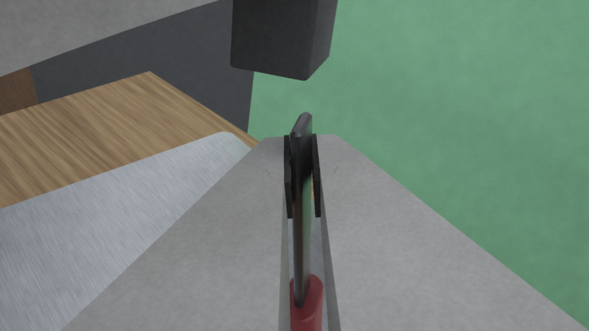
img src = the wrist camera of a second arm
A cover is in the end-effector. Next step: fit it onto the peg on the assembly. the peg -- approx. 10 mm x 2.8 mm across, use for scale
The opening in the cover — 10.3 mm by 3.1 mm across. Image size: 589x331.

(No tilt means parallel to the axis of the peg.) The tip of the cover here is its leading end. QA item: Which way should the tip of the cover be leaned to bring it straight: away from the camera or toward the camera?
The tip should be leaned 9° away from the camera.

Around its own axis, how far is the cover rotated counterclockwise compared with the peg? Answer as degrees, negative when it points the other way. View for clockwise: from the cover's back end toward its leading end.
1

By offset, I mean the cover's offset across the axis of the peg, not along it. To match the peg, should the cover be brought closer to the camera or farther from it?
Closer

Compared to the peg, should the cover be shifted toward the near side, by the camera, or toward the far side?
Toward the near side, 1.8 mm.

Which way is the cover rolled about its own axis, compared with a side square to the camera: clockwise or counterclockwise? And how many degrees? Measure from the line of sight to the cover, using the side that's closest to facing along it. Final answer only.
clockwise, 15 degrees
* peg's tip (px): [301, 121]
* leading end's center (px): [284, 61]
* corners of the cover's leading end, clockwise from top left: [228, 66], [266, 45], [329, 56], [306, 82]
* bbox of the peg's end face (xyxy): [293, 111, 308, 132]
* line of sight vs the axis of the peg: 59 degrees
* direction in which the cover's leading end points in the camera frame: [-0.12, 0.87, 0.47]
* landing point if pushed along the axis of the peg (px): [285, 117]
